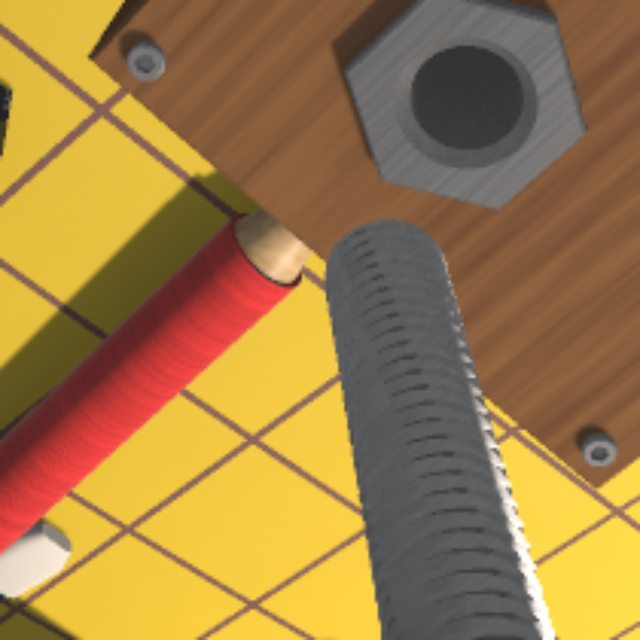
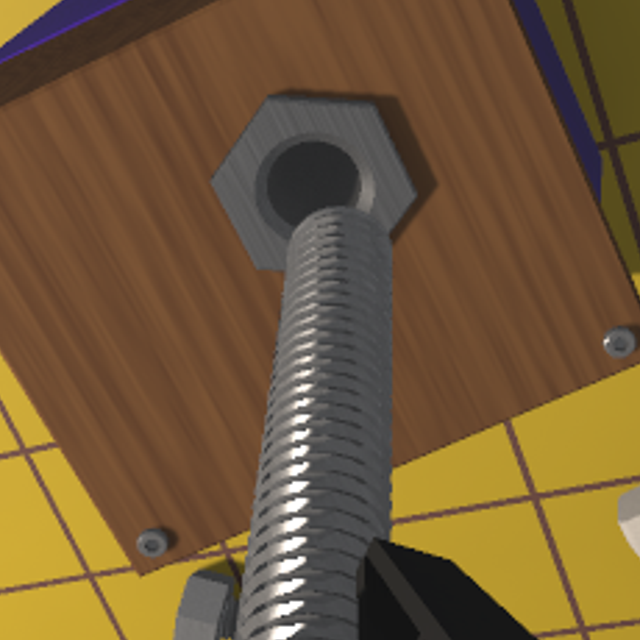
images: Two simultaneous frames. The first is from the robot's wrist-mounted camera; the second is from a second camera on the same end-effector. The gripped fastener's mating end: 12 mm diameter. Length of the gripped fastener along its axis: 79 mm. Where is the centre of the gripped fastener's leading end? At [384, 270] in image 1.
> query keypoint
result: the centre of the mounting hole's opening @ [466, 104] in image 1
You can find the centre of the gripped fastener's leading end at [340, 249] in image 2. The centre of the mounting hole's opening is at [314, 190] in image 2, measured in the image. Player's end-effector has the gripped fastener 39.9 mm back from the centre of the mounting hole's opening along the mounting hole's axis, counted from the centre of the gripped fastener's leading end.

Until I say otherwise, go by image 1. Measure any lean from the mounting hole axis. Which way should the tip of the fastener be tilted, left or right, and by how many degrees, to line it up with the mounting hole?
Right, 11.0 degrees

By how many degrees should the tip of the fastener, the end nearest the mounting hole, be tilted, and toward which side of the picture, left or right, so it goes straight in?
11.0° to the right

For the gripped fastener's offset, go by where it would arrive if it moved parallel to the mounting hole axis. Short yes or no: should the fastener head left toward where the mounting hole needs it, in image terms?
No

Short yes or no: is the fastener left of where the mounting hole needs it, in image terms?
Yes
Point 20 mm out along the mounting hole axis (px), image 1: [459, 179]
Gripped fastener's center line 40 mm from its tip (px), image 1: [443, 533]
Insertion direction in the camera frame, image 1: [0.04, -0.45, 0.89]
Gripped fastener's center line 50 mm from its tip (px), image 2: [318, 565]
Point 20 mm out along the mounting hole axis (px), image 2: [317, 238]
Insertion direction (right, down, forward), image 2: [-0.01, -0.35, 0.94]
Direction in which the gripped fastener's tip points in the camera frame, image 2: [0.06, -0.51, 0.86]
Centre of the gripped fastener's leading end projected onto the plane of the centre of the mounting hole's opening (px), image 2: [330, 149]
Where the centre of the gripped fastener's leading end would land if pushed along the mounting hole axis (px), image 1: [412, 103]

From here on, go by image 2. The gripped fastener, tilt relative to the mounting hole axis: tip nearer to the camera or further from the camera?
Nearer

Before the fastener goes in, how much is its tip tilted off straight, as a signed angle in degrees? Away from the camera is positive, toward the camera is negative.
-9.8°
